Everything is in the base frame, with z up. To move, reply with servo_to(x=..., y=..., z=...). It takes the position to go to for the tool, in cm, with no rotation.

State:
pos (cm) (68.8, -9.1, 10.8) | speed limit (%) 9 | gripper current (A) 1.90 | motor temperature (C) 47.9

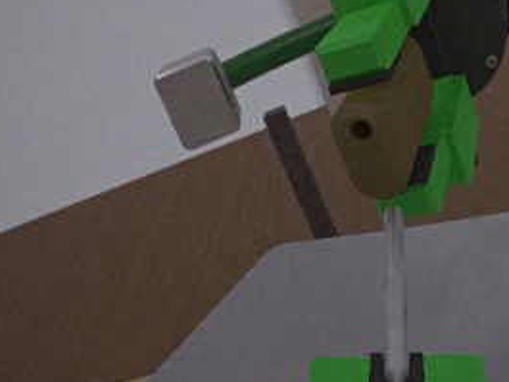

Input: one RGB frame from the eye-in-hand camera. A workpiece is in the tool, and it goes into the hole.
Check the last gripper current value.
1.90 A

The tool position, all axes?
(68.8, -9.1, 10.8)
